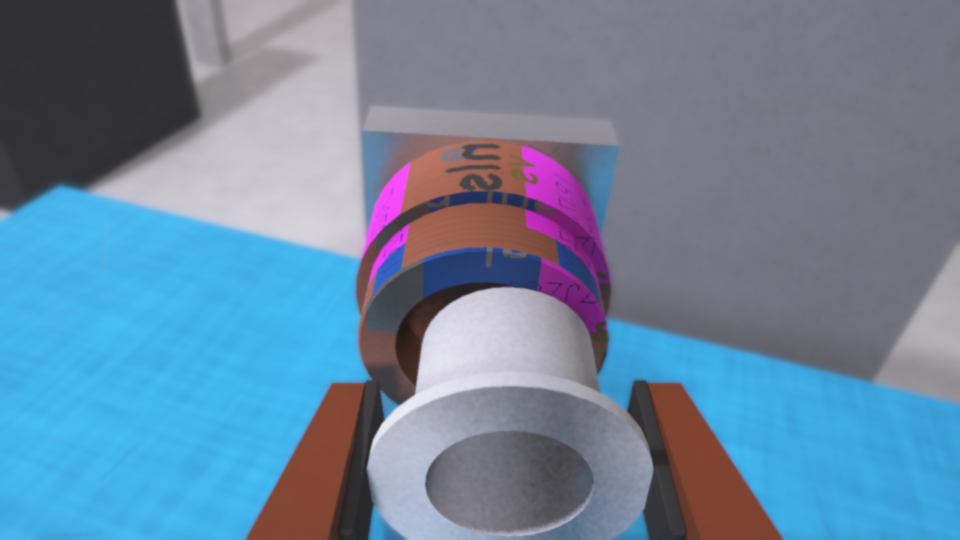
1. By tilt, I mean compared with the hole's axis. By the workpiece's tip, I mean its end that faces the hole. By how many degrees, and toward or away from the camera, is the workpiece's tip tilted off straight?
2 degrees, away from the camera.

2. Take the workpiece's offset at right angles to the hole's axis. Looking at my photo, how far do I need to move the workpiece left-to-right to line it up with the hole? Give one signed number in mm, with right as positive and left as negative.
-3.4 mm

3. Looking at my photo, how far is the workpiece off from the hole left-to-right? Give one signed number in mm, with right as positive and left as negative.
+3.4 mm

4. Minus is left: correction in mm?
-3.4 mm
